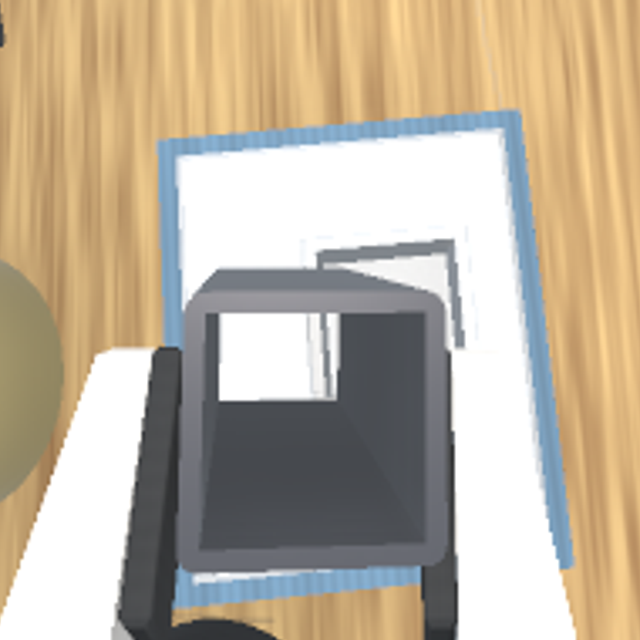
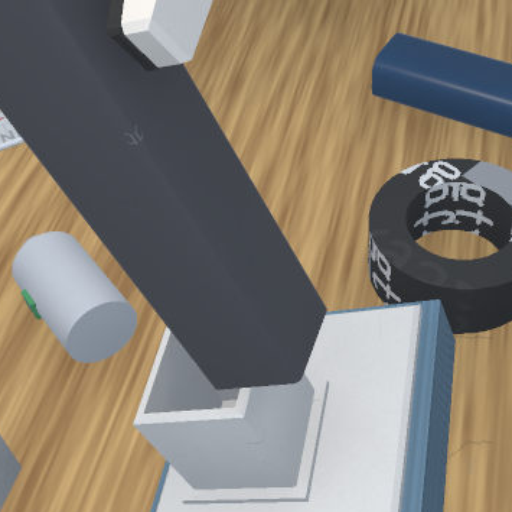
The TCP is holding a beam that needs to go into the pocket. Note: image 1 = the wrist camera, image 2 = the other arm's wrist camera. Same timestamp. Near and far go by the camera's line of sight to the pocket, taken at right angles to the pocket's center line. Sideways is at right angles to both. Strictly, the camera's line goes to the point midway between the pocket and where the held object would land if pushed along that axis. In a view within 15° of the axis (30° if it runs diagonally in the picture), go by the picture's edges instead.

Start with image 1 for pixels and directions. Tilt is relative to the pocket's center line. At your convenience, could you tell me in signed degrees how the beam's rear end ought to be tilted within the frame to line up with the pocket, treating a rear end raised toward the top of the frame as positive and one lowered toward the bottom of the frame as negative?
+5°
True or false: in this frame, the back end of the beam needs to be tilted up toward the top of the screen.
True
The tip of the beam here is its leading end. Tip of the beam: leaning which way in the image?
Left
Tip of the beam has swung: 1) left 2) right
1
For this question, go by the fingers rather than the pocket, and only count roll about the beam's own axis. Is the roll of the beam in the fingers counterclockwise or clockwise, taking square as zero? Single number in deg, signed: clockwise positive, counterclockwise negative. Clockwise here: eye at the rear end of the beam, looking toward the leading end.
0
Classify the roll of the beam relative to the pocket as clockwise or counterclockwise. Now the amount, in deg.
clockwise, 5°
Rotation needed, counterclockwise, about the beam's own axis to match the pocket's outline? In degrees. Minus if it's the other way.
5
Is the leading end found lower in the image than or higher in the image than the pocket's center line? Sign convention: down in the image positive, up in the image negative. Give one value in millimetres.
2
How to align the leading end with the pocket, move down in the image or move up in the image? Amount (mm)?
up, 2 mm
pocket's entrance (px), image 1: [391, 316]
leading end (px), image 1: [279, 338]
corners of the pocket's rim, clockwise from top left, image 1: [315, 250], [454, 238], [469, 383], [325, 397]
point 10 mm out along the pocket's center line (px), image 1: [392, 312]
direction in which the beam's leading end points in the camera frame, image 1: [-0.13, 0.19, 0.97]
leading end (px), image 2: [270, 347]
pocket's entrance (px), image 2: [200, 367]
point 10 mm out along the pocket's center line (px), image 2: [170, 327]
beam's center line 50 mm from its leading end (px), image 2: [67, 45]
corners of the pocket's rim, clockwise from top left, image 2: [170, 332], [256, 322], [235, 407], [143, 413]
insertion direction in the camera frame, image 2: [0.34, 0.61, 0.71]
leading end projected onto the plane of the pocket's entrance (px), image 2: [274, 353]
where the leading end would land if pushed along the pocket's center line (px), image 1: [280, 338]
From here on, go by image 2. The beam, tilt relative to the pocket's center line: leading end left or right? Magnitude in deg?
right, 1°
